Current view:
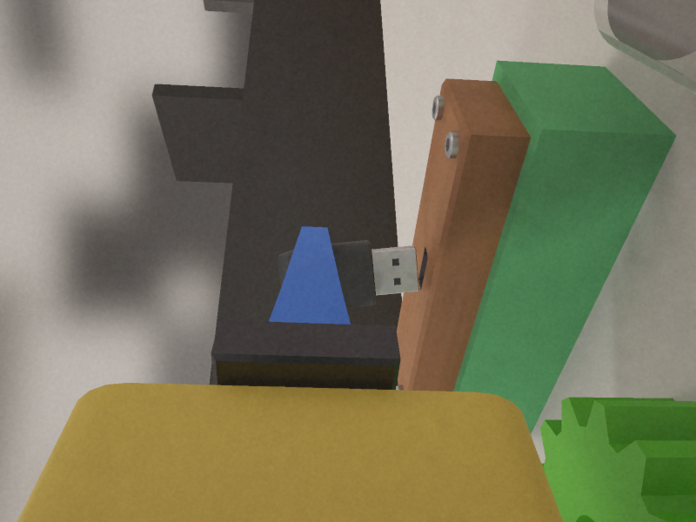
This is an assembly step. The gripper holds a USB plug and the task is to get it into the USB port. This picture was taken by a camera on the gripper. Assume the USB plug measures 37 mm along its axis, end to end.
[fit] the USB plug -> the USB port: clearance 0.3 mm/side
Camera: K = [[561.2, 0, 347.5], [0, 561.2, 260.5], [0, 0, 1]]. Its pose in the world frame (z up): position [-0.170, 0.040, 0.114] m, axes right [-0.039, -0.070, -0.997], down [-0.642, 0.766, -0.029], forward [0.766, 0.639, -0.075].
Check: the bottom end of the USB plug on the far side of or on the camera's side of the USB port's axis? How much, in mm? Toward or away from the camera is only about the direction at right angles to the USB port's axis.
4.9 mm to the camera's side
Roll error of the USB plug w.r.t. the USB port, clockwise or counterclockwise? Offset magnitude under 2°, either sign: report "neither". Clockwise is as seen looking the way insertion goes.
counterclockwise
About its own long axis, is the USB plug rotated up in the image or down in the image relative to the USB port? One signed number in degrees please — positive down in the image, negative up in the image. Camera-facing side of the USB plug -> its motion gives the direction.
-29
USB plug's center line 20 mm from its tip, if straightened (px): [343, 266]
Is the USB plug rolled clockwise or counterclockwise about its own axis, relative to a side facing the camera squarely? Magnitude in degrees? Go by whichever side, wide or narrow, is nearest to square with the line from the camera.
12° clockwise
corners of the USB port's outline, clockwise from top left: [425, 245], [428, 257], [420, 291], [418, 279]
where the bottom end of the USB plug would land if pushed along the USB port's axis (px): [426, 268]
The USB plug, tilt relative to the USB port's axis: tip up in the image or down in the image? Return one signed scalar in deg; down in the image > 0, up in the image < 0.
-7
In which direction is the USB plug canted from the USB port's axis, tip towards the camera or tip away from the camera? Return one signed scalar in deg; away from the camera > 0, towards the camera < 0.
-6
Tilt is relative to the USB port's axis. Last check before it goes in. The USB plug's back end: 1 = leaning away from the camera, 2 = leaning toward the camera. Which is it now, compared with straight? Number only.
1
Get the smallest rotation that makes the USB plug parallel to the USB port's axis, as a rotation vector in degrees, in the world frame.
[9, 0, 0]
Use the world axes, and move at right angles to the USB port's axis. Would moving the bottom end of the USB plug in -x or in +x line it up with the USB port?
+x
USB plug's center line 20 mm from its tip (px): [343, 275]
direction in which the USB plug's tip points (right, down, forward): [0.99, -0.10, -0.03]
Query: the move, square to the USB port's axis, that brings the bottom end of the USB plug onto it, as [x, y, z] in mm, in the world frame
[3.7, 3.2, 0.0]
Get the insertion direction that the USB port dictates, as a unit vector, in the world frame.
[0.00, 0.00, -1.00]
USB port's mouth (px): [423, 268]
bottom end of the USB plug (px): [416, 268]
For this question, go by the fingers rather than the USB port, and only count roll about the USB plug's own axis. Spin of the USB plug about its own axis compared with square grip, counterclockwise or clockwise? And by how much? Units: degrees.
22° counterclockwise
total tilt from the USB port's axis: 9°
